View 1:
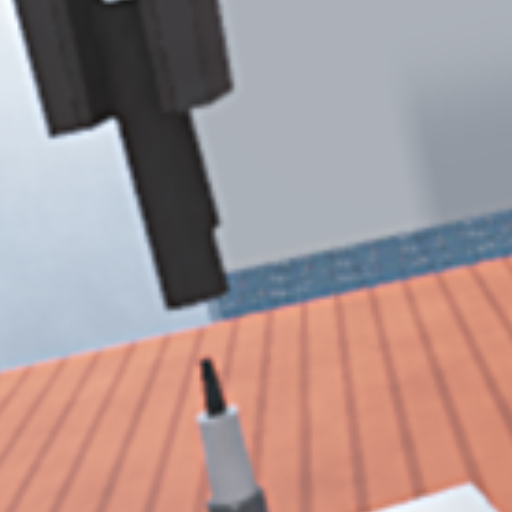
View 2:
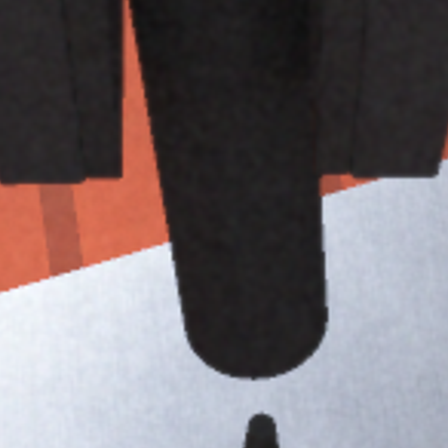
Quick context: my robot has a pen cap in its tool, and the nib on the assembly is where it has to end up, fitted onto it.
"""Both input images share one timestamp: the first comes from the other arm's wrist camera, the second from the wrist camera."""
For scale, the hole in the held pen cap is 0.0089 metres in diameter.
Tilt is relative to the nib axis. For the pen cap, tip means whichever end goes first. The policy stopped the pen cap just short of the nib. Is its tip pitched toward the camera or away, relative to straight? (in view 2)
Its tip is pitched toward the camera.
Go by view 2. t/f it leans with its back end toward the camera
false
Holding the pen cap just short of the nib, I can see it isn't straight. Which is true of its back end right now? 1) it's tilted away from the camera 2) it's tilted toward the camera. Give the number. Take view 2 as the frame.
1
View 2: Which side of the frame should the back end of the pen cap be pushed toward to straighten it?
Right
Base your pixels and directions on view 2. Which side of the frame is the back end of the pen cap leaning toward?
Left
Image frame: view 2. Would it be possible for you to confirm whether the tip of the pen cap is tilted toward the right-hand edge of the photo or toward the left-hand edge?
It is tilted toward the right-hand edge.
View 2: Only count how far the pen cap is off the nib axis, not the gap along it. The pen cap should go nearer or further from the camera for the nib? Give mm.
Nearer, 4.9 mm.
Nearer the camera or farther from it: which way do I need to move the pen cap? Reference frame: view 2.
Nearer the camera.
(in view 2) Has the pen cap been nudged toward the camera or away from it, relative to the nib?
Away from it
